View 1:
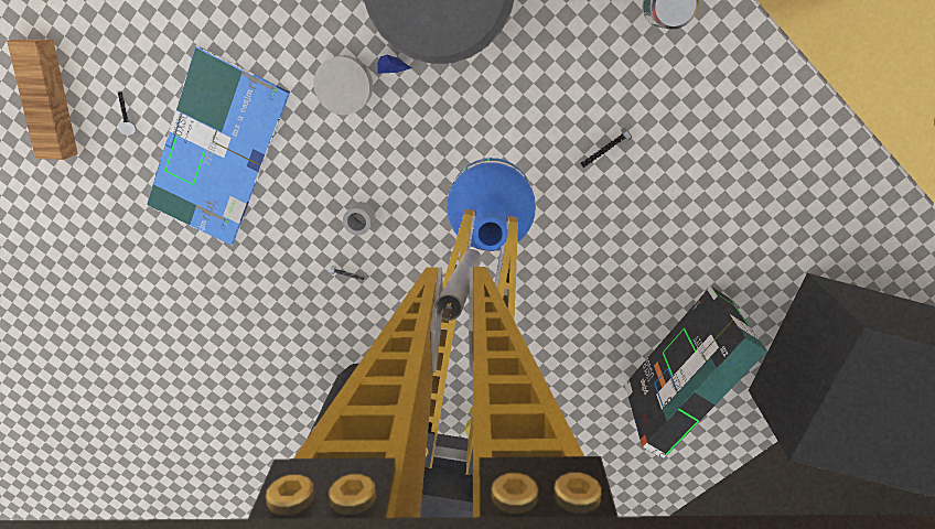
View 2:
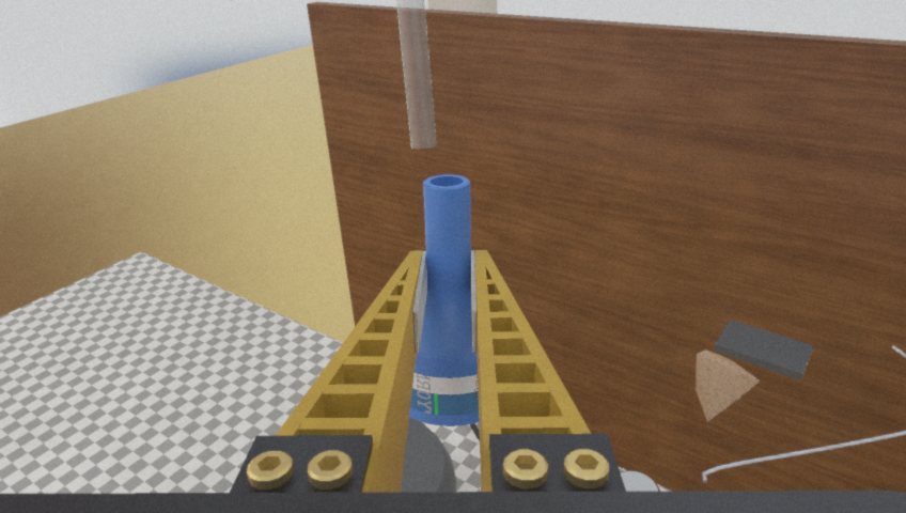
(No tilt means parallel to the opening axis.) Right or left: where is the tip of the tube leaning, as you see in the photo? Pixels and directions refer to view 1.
right

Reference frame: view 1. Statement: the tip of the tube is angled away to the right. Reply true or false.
true

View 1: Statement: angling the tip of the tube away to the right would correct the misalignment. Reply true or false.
false

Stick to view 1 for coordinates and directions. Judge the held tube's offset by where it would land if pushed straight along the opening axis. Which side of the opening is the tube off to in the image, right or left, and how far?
Left, 6 mm

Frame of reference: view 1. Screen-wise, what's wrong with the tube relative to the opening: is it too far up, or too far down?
It's too far down on the screen.

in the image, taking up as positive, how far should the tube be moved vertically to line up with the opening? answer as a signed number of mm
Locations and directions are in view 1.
+6 mm

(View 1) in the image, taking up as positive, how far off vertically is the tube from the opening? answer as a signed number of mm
-6 mm

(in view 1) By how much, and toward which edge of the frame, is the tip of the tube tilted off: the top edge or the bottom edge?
7° toward the bottom edge

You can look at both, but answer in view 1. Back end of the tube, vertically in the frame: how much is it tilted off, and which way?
7°, up
